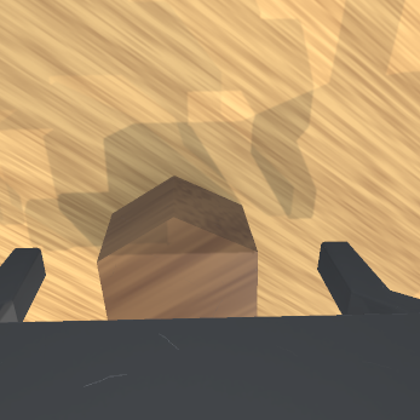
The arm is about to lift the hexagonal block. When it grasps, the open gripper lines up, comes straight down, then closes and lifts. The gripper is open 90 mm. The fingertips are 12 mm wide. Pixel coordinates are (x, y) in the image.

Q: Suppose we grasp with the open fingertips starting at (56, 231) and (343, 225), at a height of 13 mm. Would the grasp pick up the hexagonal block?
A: Yes
